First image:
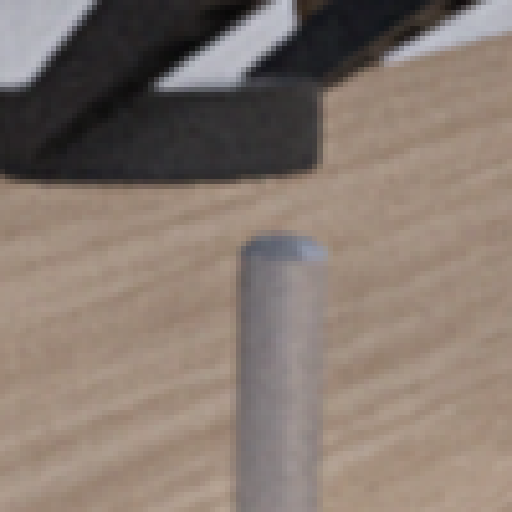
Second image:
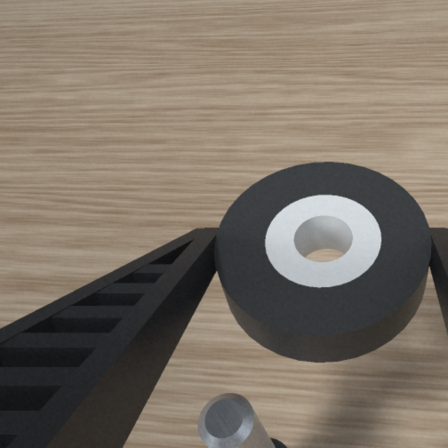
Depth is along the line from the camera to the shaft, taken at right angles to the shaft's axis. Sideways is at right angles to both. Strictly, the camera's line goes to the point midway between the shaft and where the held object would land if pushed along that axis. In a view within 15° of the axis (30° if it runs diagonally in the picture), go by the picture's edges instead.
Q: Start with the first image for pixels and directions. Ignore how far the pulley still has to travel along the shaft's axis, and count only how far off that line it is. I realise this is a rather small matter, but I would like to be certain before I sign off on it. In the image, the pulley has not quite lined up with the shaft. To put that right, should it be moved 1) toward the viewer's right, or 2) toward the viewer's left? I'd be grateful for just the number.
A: 1
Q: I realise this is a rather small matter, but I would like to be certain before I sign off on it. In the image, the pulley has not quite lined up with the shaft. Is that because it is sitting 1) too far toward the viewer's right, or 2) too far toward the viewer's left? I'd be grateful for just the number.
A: 2
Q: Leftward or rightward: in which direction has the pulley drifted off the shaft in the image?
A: Leftward
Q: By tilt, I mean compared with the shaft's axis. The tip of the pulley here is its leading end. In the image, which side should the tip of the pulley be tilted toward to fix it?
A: Left
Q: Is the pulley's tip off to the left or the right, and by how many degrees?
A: The right, 3°
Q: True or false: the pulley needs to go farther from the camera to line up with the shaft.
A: False
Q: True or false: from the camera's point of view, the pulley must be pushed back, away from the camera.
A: False
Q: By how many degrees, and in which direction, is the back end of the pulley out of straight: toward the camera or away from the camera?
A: 3°, away from the camera
